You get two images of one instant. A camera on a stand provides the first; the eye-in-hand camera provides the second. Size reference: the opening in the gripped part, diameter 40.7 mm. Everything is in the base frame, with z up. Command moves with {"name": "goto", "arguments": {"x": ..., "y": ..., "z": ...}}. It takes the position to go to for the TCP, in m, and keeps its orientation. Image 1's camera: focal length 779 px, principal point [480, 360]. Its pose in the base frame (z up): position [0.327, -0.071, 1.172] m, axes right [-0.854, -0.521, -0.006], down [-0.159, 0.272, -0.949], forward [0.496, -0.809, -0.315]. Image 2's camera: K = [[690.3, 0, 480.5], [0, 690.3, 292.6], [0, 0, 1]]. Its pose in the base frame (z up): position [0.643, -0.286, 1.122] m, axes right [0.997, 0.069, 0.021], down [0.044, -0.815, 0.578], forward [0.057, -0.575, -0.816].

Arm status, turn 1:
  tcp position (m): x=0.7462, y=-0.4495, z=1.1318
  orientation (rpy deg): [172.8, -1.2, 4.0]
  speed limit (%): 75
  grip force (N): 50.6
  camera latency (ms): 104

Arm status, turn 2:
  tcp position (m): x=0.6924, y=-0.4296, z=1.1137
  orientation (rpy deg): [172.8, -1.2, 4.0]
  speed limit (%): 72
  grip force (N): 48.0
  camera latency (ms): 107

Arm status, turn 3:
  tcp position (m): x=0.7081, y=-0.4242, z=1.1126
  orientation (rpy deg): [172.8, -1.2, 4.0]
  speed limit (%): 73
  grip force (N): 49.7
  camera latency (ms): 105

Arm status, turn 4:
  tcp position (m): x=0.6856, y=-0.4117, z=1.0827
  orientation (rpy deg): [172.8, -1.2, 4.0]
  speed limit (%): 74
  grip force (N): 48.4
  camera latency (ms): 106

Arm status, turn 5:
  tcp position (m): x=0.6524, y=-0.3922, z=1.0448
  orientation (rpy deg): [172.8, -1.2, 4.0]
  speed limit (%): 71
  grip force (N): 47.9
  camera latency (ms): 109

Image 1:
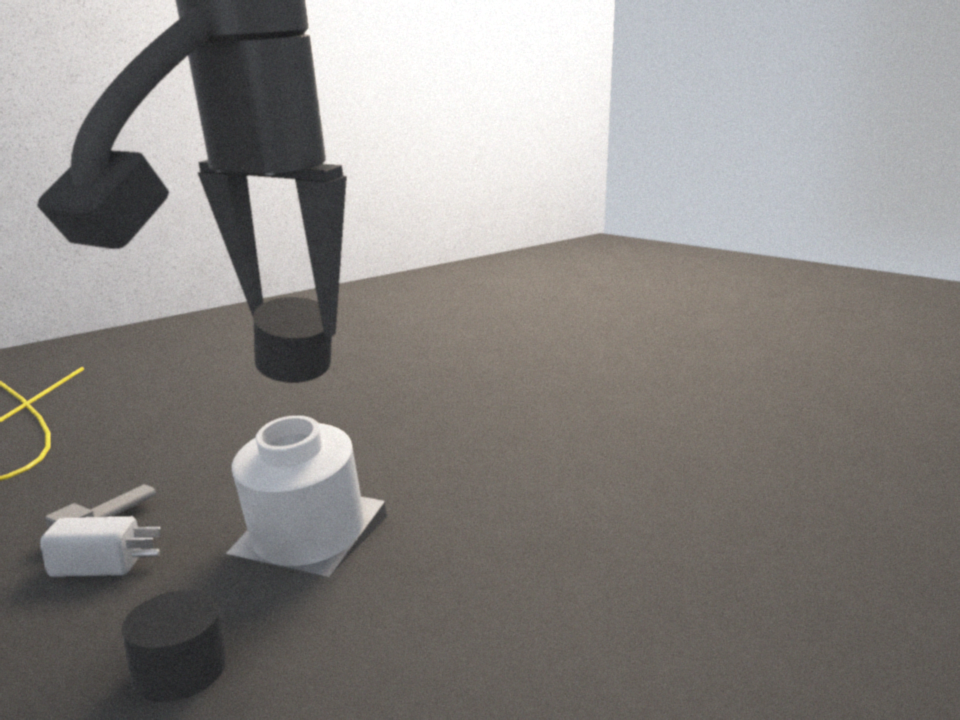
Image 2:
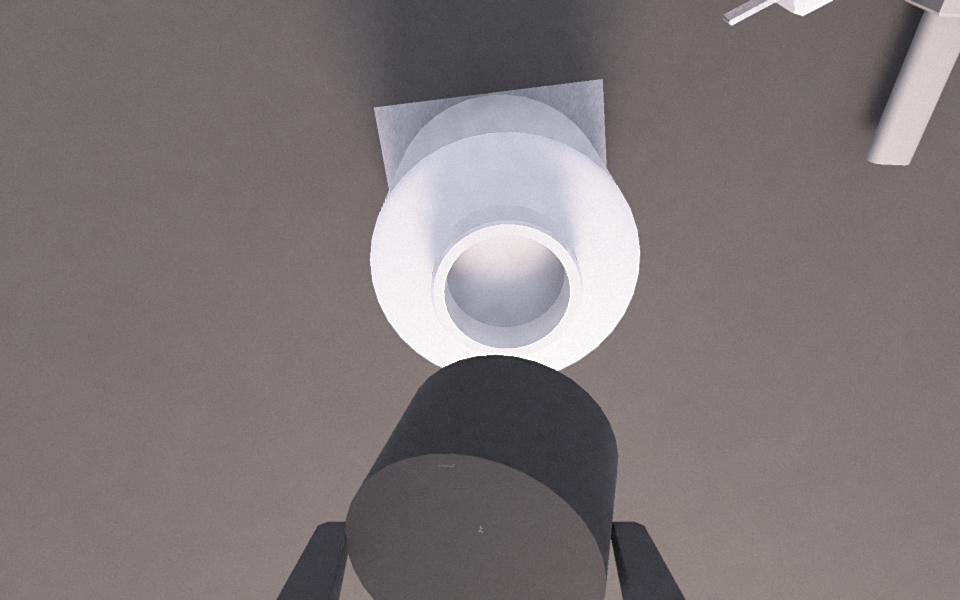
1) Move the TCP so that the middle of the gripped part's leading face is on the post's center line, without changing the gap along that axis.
{"name": "goto", "arguments": {"x": 0.6523, "y": -0.3764, "z": 1.0420}}
